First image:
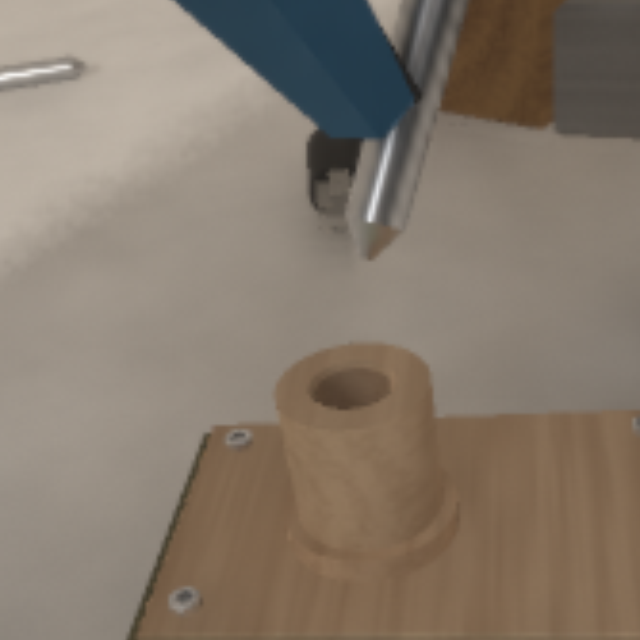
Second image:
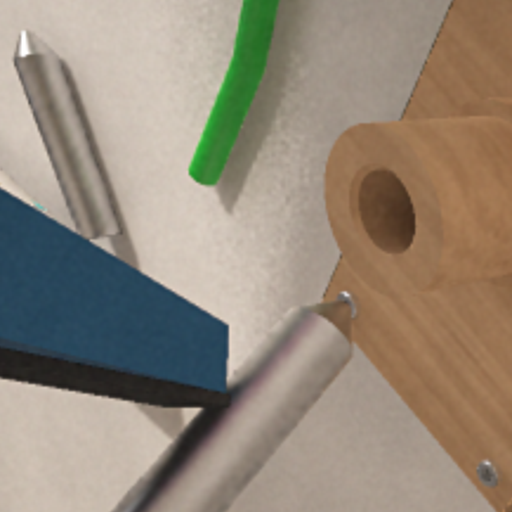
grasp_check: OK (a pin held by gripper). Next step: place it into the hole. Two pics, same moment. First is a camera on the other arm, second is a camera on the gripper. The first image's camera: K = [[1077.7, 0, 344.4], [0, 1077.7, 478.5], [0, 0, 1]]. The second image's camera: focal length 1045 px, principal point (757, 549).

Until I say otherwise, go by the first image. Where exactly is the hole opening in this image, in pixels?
(352, 384)

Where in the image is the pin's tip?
(365, 258)

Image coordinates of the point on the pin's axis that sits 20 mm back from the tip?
(408, 97)

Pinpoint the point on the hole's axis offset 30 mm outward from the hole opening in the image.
(318, 156)

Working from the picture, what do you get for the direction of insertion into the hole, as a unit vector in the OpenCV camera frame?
[0.13, 0.78, 0.61]

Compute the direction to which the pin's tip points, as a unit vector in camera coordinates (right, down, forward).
[-0.26, 0.92, 0.28]

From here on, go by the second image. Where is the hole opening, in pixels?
(381, 213)

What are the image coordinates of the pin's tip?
(344, 306)

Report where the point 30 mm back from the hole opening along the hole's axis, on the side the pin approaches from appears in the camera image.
(140, 248)

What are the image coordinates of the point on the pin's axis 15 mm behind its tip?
(262, 402)

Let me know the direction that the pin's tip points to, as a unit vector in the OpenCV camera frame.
[0.37, -0.78, 0.50]

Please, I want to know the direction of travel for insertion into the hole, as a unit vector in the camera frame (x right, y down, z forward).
[0.51, -0.36, 0.78]

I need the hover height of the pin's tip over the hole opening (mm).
12.3

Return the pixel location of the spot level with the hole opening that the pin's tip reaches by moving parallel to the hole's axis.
(427, 287)

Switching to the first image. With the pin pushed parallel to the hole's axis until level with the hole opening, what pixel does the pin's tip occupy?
(376, 342)

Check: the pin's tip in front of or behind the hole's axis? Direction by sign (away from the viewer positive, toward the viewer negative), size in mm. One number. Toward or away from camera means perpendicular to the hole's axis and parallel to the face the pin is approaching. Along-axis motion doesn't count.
9.5

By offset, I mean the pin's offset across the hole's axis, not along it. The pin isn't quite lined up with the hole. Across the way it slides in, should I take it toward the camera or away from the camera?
toward

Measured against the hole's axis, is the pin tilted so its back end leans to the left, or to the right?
right

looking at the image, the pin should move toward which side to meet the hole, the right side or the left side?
the left side

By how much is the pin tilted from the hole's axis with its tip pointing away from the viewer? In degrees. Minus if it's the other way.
-20

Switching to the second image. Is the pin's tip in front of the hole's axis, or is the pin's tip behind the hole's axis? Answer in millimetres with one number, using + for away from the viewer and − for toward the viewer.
-4.5

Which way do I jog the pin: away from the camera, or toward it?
away
